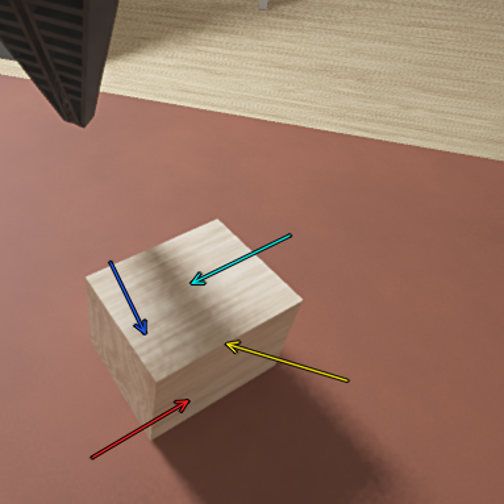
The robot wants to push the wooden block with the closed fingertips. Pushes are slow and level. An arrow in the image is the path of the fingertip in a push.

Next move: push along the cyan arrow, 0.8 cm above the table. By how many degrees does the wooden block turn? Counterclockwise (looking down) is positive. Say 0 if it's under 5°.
28
